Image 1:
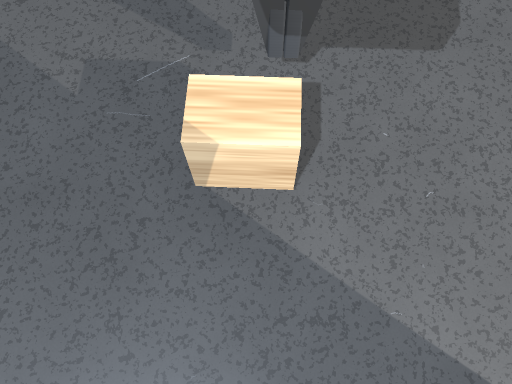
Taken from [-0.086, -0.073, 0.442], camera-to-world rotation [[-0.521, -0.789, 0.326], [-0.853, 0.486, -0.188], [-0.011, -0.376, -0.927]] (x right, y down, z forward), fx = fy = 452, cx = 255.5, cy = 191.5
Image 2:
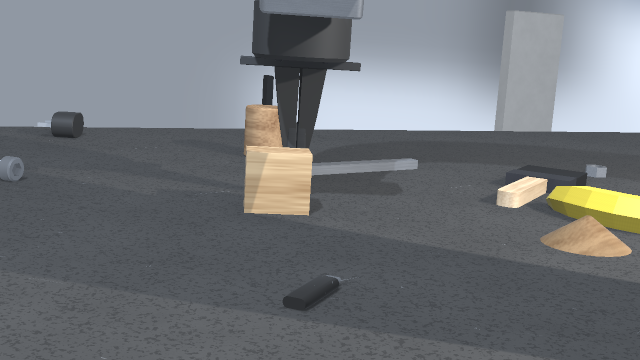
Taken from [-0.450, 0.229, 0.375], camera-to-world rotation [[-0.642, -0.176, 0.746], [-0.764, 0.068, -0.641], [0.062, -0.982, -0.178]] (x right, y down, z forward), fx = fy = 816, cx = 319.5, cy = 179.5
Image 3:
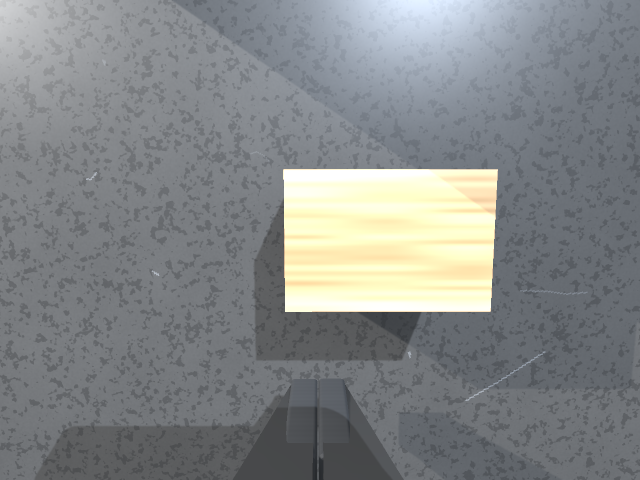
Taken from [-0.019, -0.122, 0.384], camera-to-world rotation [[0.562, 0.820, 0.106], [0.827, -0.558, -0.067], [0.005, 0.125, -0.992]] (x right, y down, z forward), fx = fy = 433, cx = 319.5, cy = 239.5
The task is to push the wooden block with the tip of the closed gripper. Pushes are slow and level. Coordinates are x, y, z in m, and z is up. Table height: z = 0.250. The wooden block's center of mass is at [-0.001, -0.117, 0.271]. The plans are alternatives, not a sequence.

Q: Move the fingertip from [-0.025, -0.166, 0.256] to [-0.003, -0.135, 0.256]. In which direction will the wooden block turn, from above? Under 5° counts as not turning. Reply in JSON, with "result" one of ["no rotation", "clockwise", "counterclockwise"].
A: {"result": "counterclockwise"}

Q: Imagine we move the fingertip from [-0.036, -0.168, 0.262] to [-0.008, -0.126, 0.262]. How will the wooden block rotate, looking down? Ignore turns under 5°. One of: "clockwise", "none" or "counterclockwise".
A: none

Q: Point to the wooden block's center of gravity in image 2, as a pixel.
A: [277, 179]

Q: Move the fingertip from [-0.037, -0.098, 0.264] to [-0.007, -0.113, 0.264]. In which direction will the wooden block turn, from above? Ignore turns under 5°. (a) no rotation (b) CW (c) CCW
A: a

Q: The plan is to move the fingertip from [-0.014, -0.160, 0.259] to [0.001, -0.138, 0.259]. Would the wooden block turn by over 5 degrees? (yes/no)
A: yes

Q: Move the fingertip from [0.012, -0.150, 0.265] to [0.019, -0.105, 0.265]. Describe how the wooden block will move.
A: It slides, and turns counterclockwise by about 15° (seen from above).
